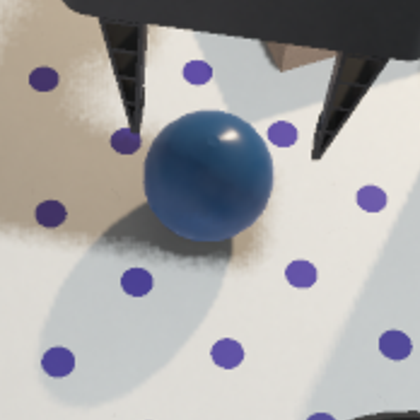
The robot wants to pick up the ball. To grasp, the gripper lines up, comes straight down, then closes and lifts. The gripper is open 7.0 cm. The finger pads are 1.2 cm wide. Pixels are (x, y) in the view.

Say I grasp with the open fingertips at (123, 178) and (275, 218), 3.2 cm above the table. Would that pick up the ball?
Yes.
